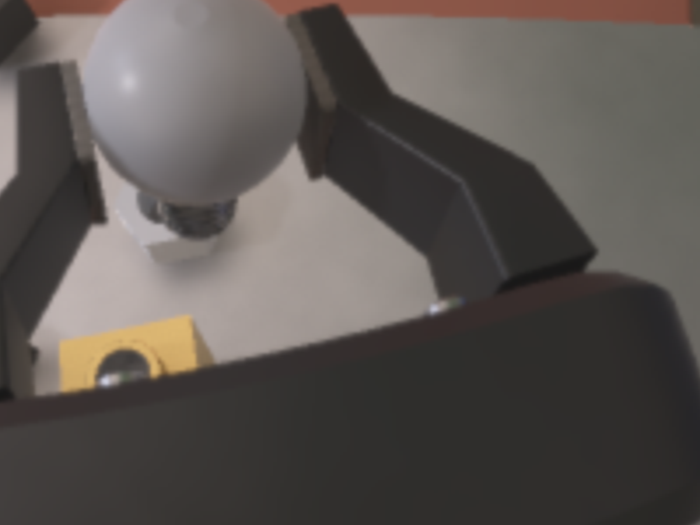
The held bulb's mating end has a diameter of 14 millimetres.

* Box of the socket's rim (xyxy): [94, 348, 151, 404]
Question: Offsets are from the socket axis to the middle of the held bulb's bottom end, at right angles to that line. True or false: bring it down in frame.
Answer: True
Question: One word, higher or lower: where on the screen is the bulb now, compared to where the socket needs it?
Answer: higher
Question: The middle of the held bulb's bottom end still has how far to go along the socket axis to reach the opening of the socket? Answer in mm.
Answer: Unclear from this far: roughly 66 to 89 mm. A closer look would help.
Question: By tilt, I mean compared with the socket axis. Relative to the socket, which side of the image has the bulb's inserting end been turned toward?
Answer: Left
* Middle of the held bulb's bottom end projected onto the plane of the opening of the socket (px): (251, 340)
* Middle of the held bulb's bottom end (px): (197, 206)
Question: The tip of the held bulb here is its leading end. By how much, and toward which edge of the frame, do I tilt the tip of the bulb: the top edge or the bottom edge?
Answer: 2° toward the top edge
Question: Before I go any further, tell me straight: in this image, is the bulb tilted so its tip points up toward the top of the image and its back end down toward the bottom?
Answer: No
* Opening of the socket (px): (122, 375)
